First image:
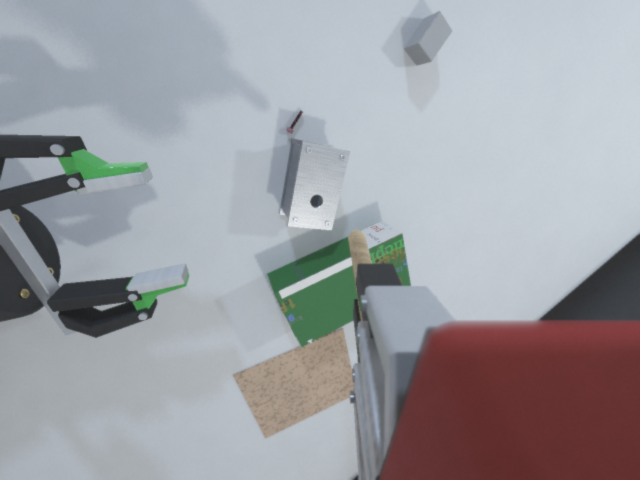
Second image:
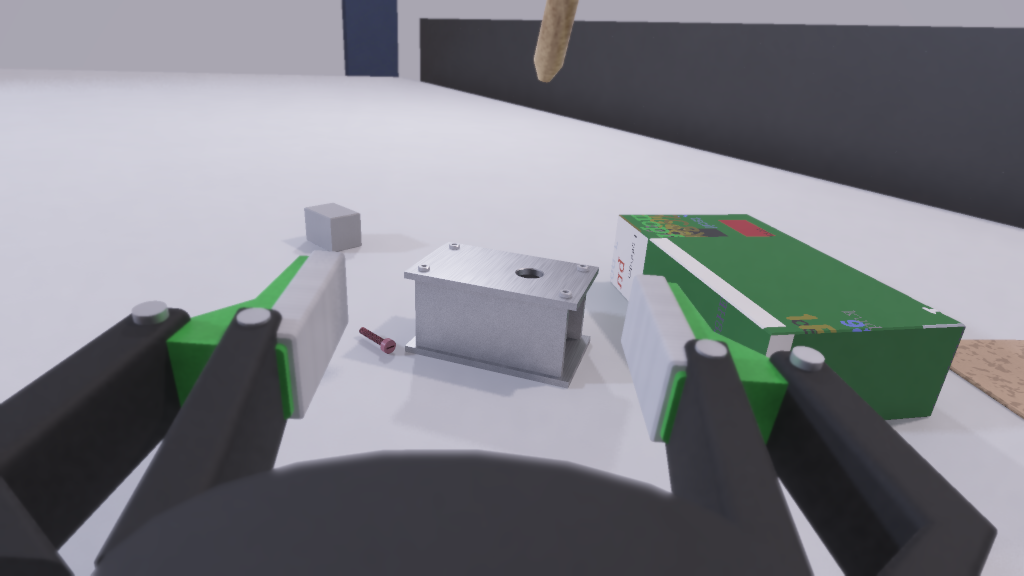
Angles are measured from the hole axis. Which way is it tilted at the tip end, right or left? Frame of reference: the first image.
right

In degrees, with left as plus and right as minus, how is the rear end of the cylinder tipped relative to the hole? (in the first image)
+19°

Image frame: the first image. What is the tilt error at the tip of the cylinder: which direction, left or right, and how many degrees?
Right, 19°

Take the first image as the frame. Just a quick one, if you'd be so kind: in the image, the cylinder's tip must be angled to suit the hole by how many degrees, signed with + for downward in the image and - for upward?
+10°

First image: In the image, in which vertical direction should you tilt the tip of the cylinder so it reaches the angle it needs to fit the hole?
Down
